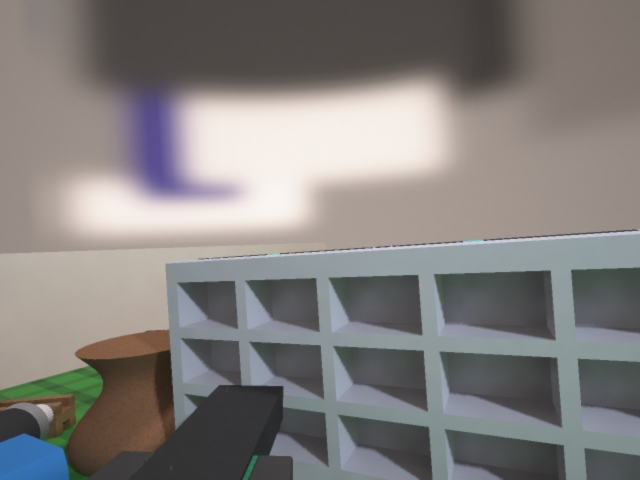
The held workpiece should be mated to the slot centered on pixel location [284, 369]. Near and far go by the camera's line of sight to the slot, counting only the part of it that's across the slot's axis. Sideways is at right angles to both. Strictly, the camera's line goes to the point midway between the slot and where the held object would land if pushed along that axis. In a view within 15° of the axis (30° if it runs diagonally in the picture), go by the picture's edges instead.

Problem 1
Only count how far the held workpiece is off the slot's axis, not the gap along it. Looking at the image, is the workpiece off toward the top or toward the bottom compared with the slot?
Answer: It's off toward the bottom of the image.
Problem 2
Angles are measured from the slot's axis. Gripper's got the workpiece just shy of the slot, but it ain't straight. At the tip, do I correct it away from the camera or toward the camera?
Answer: Toward
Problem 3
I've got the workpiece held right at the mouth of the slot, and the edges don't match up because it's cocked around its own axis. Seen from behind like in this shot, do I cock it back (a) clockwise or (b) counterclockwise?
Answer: b
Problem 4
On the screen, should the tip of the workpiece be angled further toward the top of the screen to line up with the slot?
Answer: No
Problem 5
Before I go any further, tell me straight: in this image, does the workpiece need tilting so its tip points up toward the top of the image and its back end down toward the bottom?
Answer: No
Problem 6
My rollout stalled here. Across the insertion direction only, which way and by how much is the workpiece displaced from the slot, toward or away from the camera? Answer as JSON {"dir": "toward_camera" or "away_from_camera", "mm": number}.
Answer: {"dir": "away_from_camera", "mm": 10.2}
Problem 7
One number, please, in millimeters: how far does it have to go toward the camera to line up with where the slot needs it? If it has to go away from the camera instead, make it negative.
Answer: +10.2 mm
